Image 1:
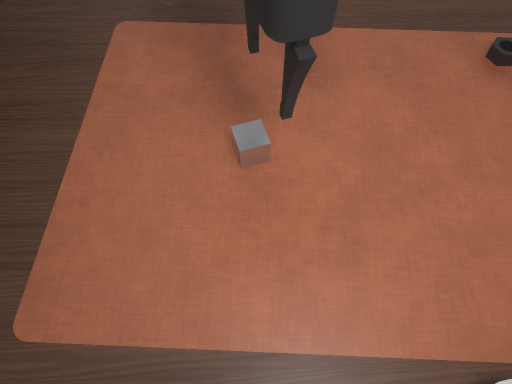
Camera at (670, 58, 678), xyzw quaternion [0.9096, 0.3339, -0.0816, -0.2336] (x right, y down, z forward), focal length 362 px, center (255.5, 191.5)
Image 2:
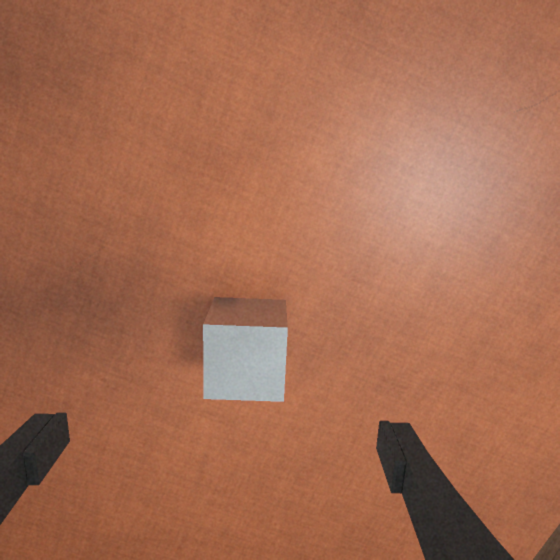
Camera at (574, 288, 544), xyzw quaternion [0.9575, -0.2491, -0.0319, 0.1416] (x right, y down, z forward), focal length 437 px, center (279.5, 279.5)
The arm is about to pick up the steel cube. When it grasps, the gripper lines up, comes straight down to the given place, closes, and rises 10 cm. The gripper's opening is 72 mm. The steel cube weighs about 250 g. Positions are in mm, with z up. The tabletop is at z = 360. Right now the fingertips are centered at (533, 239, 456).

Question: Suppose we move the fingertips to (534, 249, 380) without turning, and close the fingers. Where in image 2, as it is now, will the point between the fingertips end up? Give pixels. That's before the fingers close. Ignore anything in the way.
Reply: (236, 291)

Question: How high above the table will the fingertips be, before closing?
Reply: 20 mm

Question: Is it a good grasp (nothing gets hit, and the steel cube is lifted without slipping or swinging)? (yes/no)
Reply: no

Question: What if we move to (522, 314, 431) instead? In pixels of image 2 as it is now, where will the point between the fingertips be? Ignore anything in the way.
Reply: (42, 161)

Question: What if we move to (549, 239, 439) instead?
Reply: (285, 362)

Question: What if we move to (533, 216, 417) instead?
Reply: (273, 408)

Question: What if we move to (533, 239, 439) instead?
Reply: (233, 390)
